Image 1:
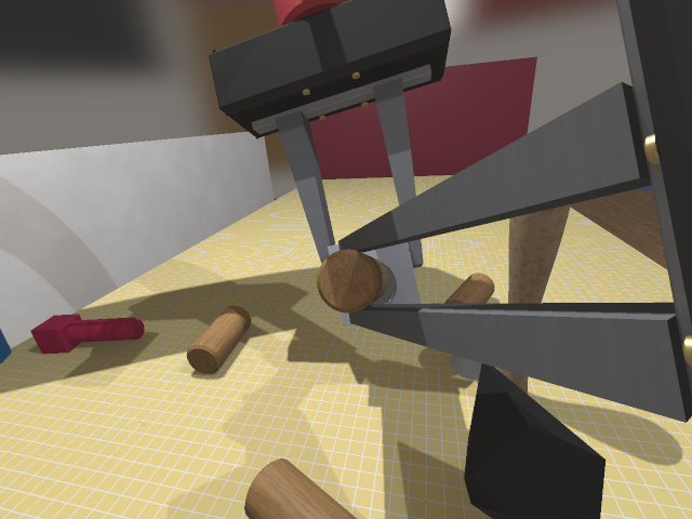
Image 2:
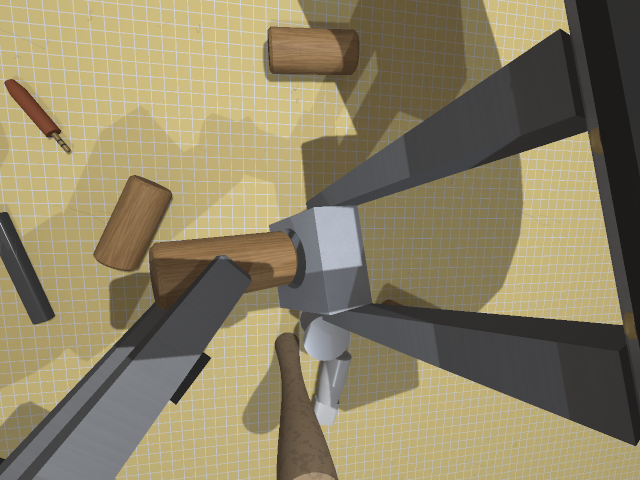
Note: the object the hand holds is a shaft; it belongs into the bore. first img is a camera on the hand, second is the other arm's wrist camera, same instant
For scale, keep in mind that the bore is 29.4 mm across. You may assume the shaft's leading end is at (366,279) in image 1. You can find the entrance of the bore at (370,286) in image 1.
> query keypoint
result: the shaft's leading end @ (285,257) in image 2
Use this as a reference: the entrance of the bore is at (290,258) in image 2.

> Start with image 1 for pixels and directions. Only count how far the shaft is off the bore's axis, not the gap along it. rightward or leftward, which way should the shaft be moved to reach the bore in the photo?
rightward

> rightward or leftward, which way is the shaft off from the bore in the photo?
leftward

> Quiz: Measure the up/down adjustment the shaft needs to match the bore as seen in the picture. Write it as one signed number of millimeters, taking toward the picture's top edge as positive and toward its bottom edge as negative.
-4.6 mm

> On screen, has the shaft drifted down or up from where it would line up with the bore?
Up

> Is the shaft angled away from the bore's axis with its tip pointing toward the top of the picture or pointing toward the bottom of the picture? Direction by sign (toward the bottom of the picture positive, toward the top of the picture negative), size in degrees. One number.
1

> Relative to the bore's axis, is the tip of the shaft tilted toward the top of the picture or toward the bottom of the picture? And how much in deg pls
1 deg down
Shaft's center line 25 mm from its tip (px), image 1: (359,279)
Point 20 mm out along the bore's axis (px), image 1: (365,288)
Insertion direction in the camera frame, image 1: [0.20, 0.02, 0.98]
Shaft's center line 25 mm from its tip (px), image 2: (240,264)
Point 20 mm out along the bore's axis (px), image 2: (255,263)
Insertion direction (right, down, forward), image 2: [0.83, -0.10, 0.55]
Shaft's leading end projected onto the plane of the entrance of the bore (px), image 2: (294,256)
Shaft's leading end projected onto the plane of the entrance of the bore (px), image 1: (367,278)
